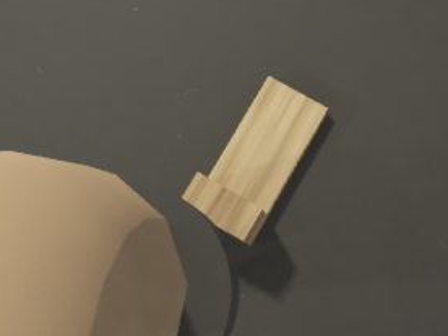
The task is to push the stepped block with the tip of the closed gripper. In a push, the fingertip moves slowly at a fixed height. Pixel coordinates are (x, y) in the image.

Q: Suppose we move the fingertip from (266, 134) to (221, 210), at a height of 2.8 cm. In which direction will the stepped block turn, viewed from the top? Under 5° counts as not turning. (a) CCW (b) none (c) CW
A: b
